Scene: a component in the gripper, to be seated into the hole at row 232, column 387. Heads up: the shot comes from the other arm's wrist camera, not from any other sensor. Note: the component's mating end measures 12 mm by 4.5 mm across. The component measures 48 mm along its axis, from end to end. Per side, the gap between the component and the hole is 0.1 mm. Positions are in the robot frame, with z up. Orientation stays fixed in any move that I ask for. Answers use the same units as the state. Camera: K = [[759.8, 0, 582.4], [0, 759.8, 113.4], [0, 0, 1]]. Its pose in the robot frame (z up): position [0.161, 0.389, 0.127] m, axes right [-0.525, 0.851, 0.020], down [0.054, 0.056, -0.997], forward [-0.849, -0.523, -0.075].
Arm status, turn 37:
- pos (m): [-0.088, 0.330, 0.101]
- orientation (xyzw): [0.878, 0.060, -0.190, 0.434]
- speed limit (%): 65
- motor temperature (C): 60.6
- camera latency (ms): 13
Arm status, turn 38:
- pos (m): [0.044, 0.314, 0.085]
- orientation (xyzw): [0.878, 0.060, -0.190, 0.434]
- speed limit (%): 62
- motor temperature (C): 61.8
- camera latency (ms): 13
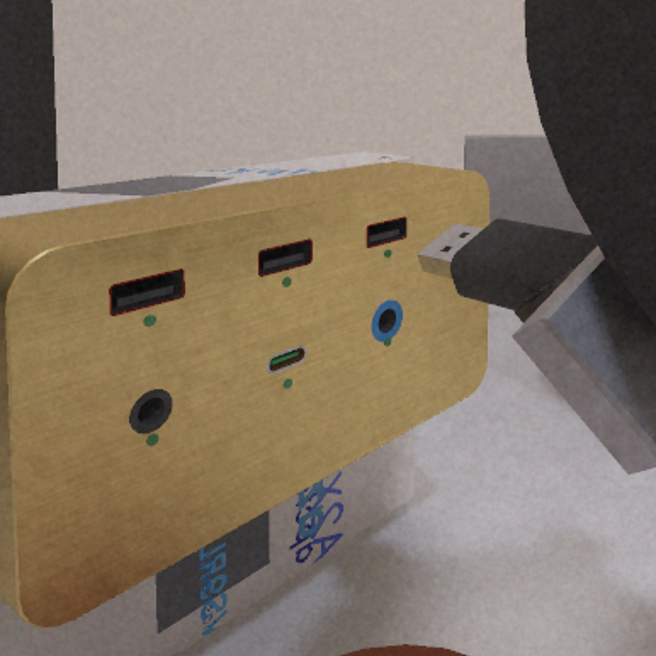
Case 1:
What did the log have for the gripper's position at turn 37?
[-0.088, 0.330, 0.101]
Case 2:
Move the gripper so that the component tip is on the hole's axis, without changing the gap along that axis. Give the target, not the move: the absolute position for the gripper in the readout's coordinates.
[0.036, 0.314, 0.083]
